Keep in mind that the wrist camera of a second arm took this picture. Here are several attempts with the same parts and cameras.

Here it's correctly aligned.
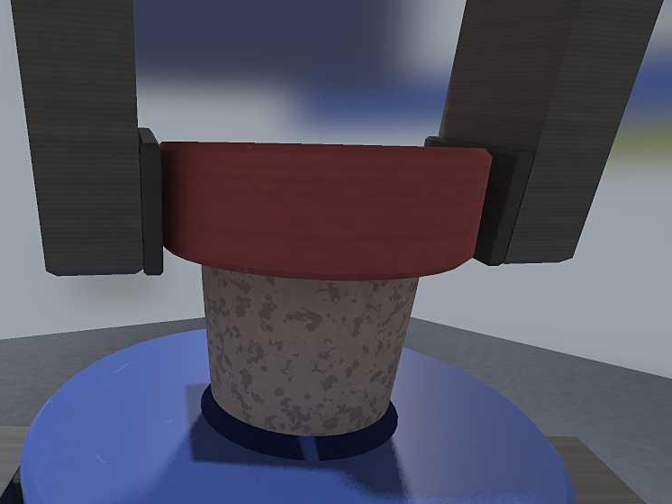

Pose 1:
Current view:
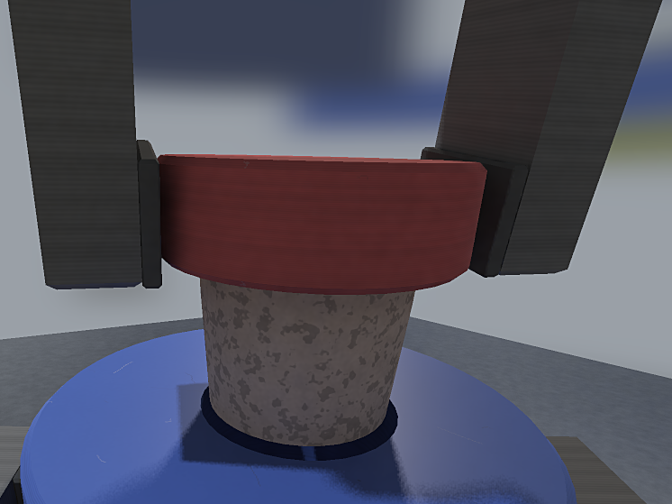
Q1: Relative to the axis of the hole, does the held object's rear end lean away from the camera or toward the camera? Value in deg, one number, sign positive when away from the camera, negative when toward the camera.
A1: 0
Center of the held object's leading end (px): [296, 396]

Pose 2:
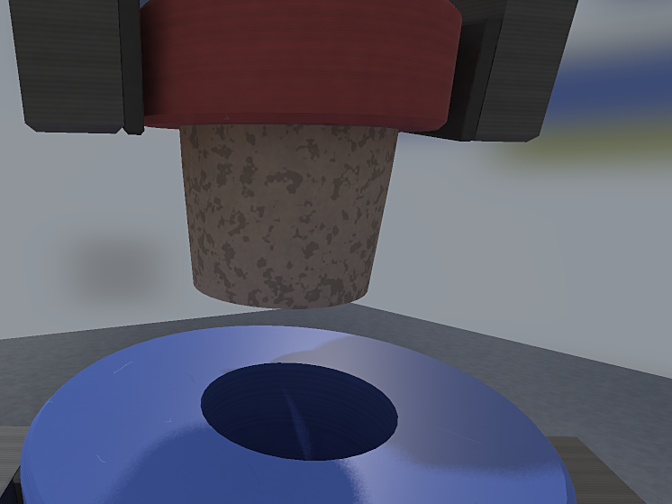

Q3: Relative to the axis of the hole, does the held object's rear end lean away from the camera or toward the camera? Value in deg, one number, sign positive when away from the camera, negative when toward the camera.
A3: 0

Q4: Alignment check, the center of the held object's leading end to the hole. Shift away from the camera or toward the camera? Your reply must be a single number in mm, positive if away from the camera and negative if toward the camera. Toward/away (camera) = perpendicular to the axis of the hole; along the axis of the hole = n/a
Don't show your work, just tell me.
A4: -6.8
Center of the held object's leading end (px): [279, 282]

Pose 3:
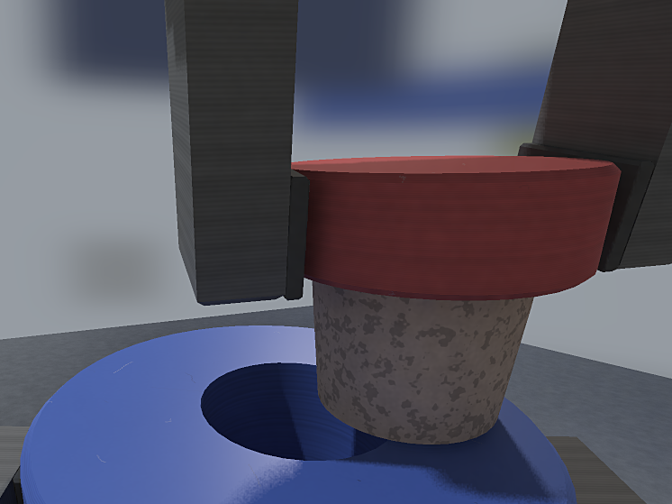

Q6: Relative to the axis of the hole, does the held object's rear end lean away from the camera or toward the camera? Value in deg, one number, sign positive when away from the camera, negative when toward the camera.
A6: -2

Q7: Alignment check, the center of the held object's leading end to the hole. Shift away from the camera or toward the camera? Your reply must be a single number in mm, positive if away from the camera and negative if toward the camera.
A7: -7.0
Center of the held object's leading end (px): [403, 395]

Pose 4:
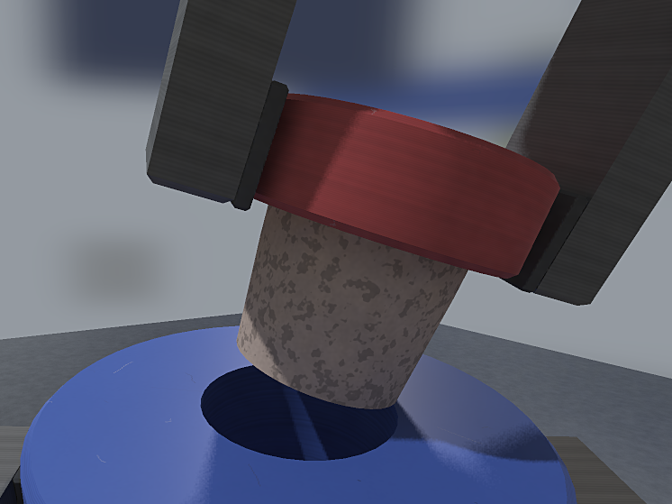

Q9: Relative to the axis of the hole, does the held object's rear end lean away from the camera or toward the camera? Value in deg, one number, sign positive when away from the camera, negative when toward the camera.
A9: 5

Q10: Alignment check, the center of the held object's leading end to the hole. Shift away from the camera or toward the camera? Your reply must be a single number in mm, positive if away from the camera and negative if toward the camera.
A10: -5.5
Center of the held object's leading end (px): [316, 364]

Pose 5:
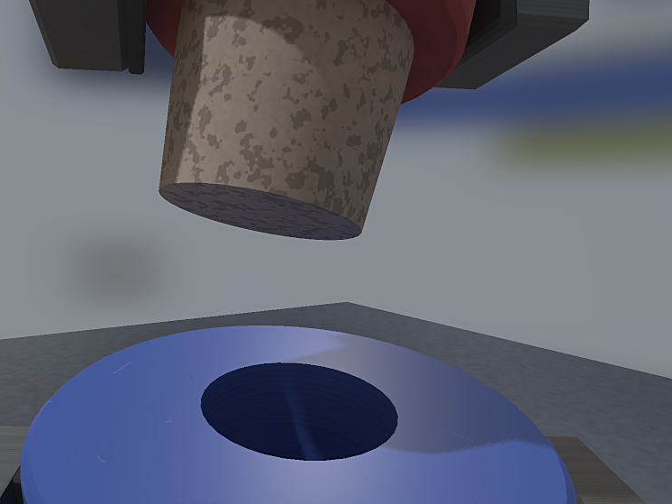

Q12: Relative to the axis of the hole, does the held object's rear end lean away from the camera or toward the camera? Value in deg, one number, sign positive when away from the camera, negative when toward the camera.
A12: 19

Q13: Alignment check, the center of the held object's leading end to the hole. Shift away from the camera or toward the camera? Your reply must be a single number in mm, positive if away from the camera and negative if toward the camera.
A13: 2.9
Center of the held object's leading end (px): [259, 215]

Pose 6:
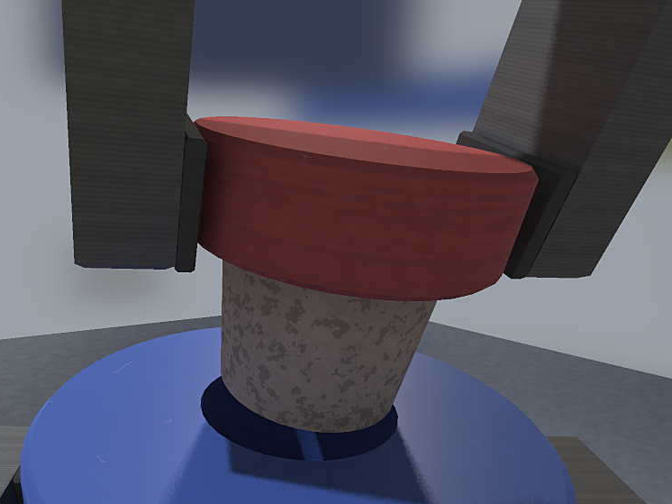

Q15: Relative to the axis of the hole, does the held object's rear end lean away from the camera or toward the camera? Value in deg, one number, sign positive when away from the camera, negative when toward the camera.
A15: -6

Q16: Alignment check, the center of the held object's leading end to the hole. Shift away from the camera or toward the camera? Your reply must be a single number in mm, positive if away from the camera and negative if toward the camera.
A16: -2.0
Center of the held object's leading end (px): [305, 376]

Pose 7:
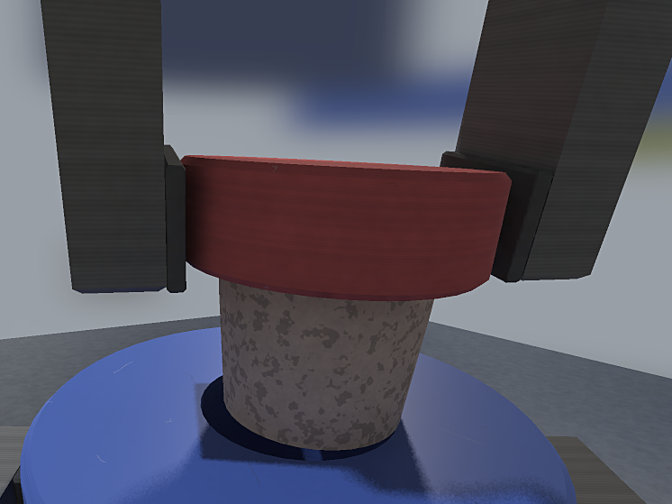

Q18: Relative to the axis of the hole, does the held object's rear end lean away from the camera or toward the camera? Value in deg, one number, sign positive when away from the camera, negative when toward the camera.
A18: 0
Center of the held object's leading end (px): [309, 400]
